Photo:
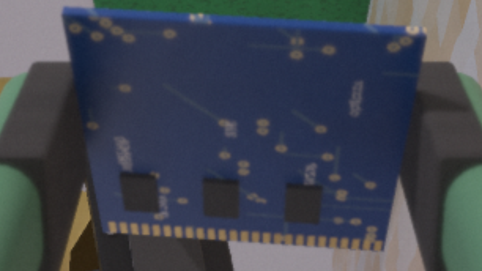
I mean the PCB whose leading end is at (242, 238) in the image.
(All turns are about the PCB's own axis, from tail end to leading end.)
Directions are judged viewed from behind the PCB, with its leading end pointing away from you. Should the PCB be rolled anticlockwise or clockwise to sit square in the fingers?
Anticlockwise
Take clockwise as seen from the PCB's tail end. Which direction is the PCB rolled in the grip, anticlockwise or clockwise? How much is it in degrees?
Clockwise, 4°
